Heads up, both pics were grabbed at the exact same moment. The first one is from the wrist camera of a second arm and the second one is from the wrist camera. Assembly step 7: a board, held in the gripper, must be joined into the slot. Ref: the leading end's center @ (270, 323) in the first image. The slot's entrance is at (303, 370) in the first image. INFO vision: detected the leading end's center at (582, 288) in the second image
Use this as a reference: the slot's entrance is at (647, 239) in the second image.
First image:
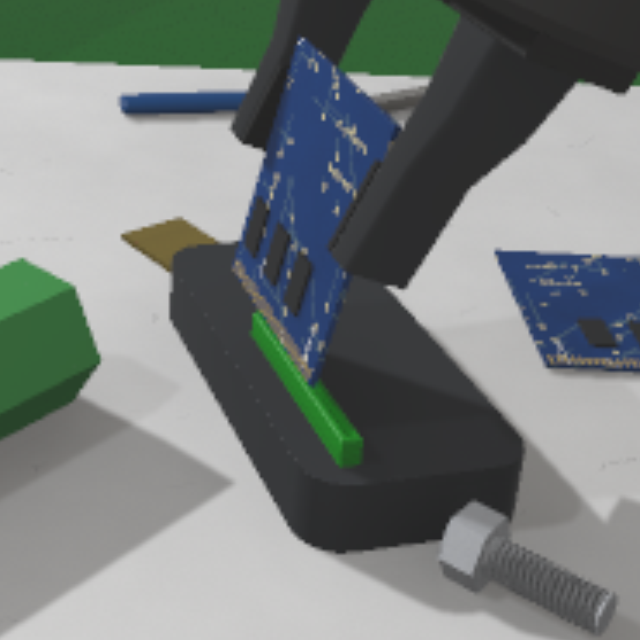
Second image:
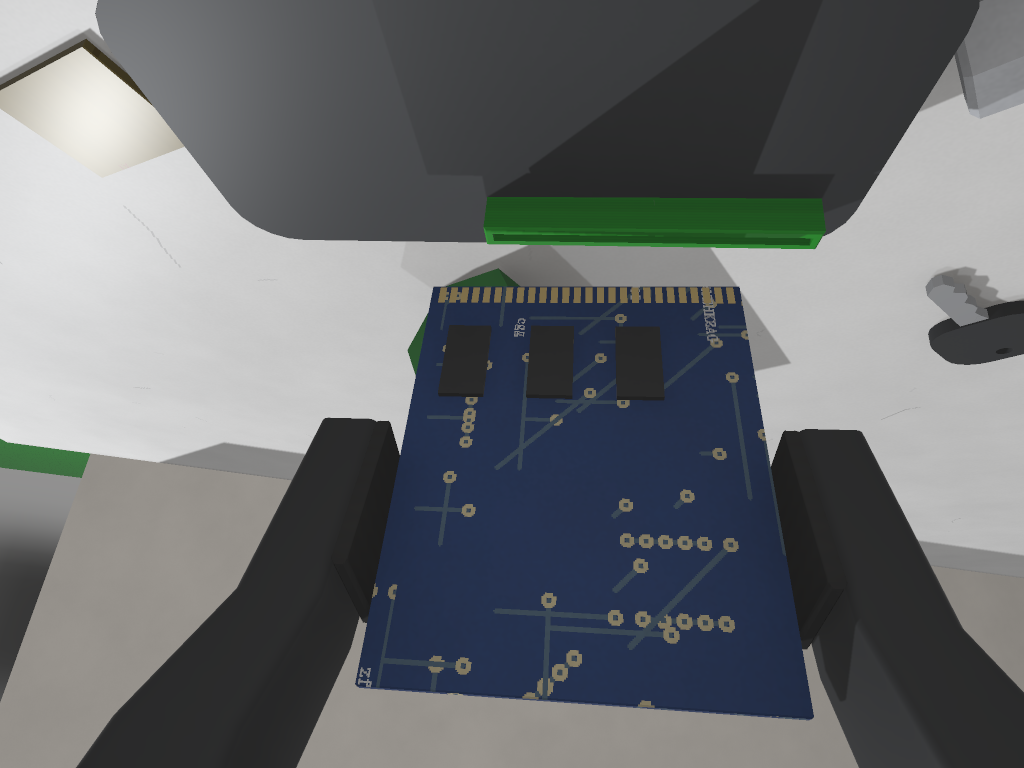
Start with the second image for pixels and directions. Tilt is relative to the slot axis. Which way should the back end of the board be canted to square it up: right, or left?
It should be canted left.
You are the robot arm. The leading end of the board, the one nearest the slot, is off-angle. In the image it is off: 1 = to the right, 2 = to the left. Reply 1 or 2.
2
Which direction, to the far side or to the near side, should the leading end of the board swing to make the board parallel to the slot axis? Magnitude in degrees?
near side, 11.0°
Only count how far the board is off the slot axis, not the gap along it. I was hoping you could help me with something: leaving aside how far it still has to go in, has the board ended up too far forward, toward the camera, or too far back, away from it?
back
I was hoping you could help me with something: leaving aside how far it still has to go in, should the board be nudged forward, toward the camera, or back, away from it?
forward
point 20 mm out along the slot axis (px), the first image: (310, 298)
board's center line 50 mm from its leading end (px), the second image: (577, 567)
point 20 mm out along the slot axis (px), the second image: (647, 342)
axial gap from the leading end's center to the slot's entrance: 7.2 mm
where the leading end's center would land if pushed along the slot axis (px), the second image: (584, 255)
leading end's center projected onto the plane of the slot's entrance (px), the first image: (268, 348)
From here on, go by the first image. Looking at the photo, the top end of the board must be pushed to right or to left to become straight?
left
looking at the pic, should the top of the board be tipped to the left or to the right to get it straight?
left
